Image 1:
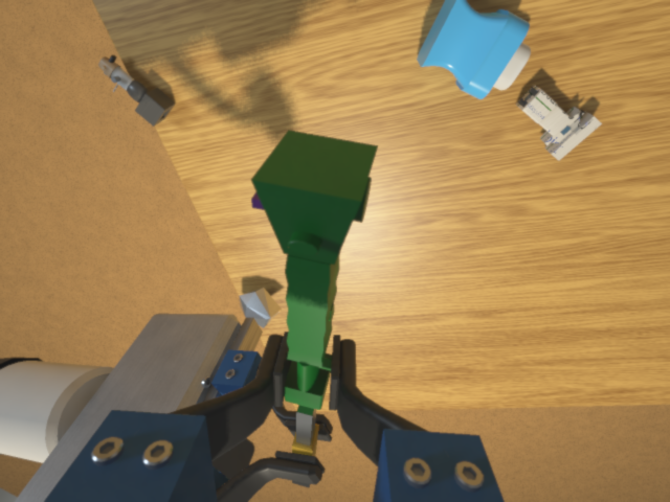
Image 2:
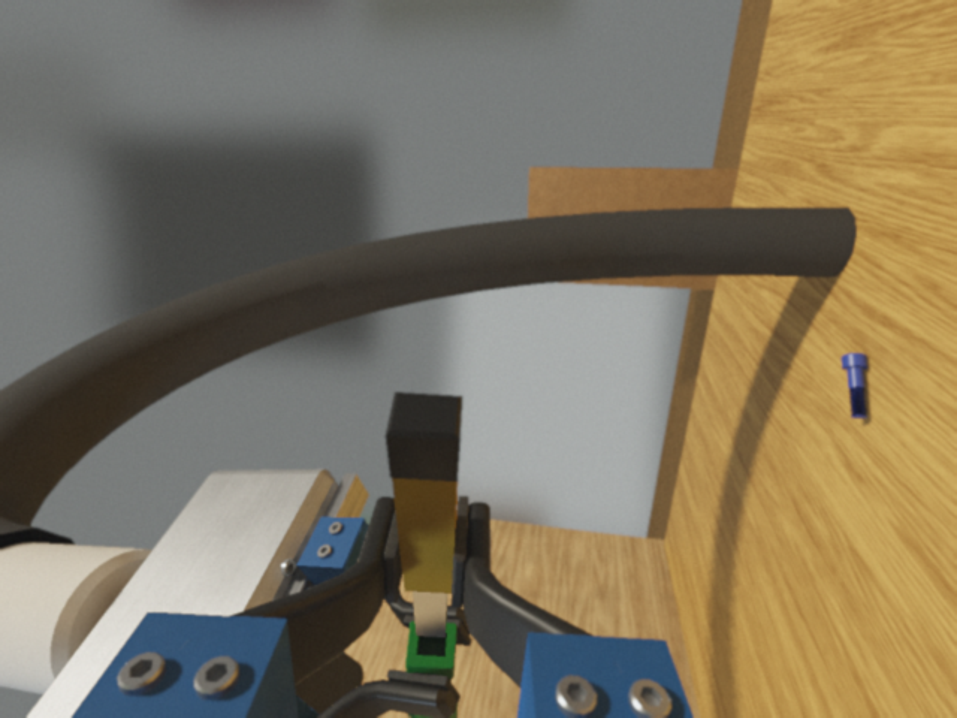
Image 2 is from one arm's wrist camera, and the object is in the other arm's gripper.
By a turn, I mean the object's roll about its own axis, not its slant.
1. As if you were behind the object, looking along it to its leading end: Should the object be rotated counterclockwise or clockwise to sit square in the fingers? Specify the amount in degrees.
10° counterclockwise
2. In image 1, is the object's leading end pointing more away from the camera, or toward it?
Away
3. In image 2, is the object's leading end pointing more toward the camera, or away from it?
Toward
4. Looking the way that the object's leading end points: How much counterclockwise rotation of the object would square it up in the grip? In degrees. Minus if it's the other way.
10
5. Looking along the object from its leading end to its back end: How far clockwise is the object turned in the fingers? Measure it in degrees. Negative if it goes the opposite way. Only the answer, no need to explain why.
-10
